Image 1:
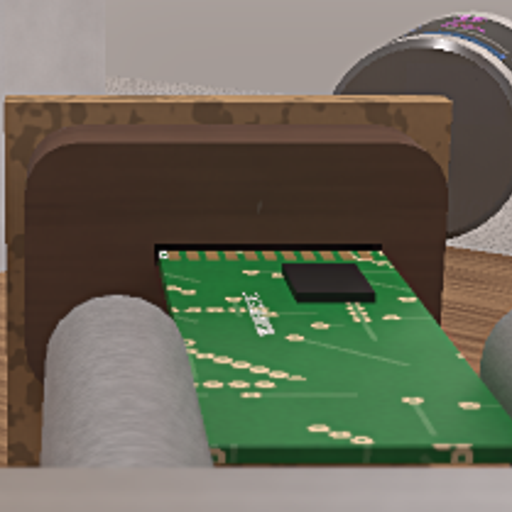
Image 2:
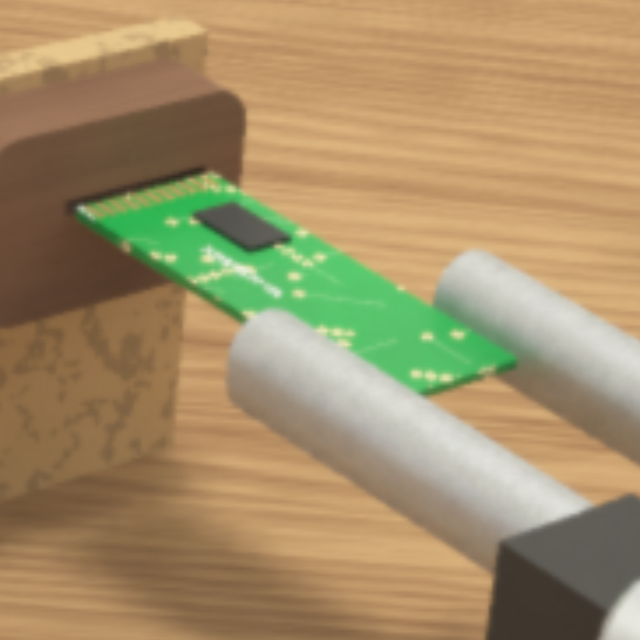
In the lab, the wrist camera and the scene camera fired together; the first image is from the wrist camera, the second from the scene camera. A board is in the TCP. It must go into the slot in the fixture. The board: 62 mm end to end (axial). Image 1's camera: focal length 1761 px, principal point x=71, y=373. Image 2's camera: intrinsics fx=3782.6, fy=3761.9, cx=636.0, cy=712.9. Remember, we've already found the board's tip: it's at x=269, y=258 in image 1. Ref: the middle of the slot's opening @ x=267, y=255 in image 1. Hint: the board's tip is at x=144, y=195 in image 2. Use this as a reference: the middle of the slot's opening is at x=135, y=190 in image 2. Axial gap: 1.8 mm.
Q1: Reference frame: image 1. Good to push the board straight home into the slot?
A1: Yes. It's lined up and straight, so slide it straight in.
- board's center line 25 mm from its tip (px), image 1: x=299, y=319
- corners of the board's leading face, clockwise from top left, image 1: x=158, y=250, x=381, y=250, x=380, y=265, x=158, y=265
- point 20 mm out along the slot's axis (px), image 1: x=290, y=301
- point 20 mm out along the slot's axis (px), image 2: x=229, y=248
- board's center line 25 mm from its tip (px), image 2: x=262, y=268
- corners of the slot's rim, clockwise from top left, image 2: x=65, y=201, x=205, y=165, x=204, y=181, x=64, y=217
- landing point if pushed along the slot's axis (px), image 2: x=136, y=190
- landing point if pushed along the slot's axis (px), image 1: x=267, y=254
